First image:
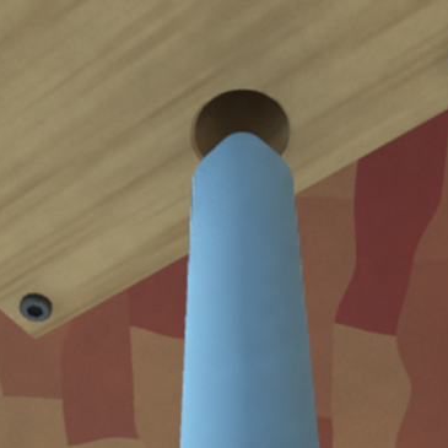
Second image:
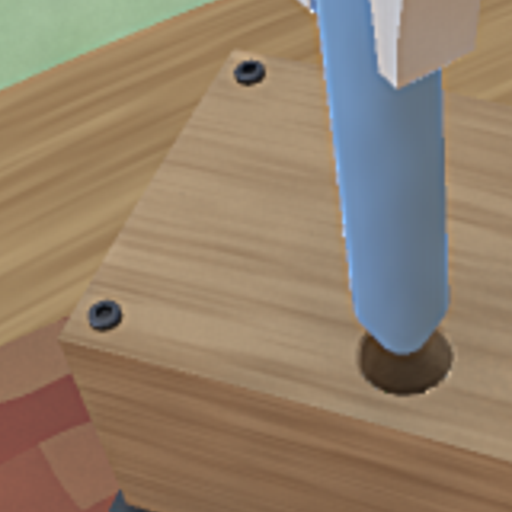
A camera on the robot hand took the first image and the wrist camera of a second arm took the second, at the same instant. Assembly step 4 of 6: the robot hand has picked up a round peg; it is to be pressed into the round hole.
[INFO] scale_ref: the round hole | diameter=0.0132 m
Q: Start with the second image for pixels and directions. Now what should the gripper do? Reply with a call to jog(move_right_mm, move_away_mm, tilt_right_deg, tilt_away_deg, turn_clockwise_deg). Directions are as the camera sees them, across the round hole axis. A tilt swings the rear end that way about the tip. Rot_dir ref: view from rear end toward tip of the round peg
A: jog(0.0, -0.1, 0, 0, 0)
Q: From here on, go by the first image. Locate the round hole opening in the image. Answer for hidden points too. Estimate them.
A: (242, 135)
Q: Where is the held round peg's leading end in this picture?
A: (242, 154)
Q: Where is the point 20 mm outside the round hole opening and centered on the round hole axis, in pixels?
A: (244, 223)
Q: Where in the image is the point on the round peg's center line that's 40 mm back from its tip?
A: (247, 368)
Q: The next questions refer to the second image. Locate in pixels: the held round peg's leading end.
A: (403, 334)
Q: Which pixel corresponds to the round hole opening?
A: (405, 354)
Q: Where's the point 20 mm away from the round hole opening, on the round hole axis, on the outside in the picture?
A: (398, 265)
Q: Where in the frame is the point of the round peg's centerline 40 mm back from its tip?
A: (388, 134)
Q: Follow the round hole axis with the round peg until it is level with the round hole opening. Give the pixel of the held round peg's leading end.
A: (405, 354)
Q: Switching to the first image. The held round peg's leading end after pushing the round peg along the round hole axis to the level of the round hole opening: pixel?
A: (241, 135)
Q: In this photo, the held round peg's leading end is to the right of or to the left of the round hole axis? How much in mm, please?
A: 0 mm
